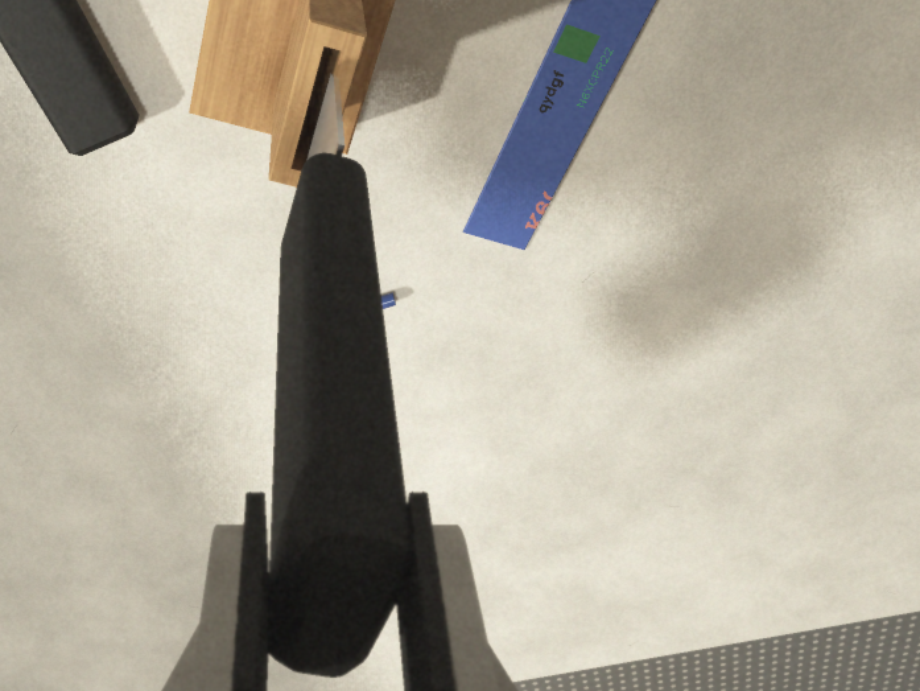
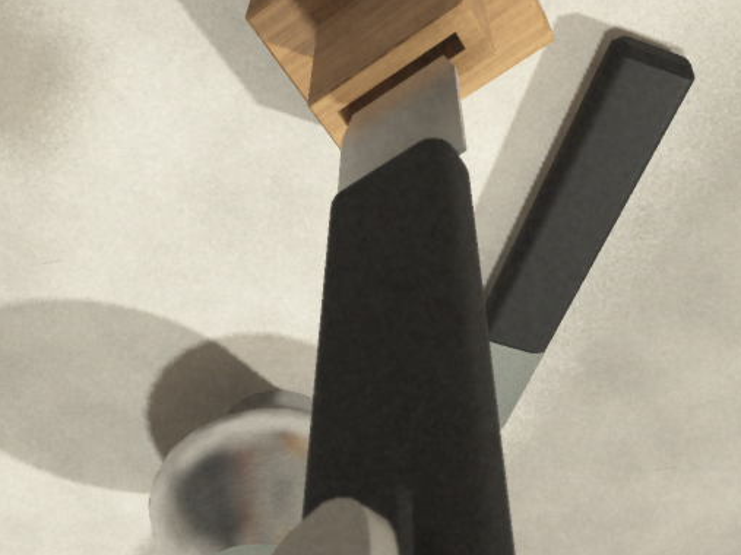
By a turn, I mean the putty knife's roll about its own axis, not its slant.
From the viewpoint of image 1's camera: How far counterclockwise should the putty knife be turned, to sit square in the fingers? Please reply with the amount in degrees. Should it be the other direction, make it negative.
15
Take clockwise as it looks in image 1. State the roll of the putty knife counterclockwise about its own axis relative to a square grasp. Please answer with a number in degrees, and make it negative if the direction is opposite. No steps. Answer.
-15
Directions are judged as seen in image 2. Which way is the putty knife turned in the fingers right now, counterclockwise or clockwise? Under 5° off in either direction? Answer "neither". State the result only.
clockwise
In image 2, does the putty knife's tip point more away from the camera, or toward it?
away
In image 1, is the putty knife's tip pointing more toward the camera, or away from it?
away
